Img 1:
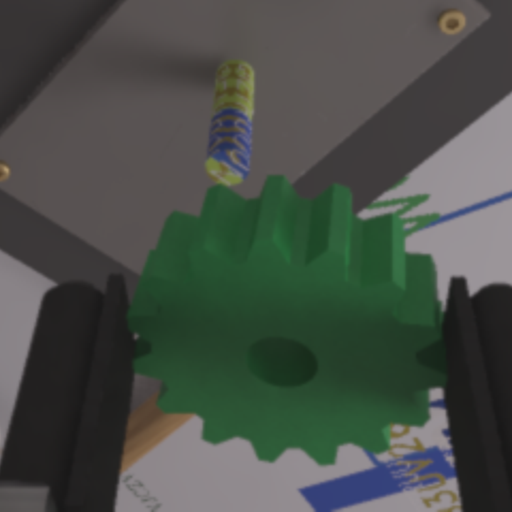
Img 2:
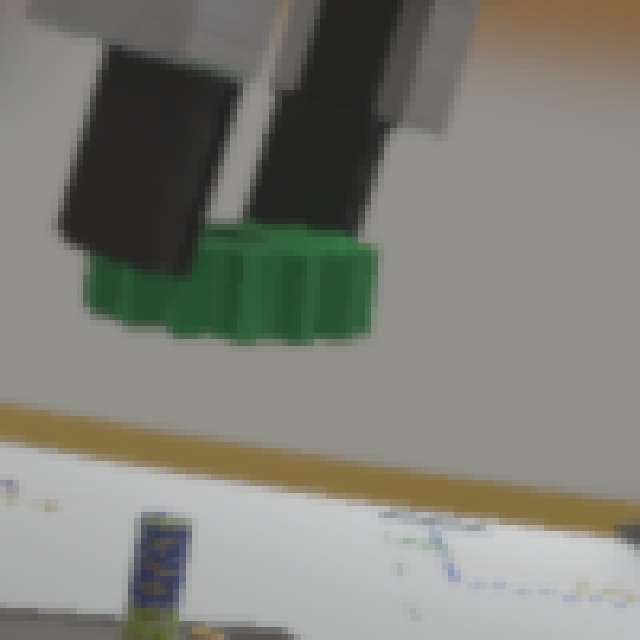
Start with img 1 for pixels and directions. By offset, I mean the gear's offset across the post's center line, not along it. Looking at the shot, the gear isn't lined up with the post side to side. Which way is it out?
Right
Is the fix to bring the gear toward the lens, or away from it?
Away from the lens, 1.9 mm.
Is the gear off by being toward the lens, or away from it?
Toward the lens, 1.9 mm.
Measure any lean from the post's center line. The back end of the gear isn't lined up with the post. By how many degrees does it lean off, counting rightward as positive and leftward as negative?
-6.7°
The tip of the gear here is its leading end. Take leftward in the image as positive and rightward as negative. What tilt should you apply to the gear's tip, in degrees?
6.7°
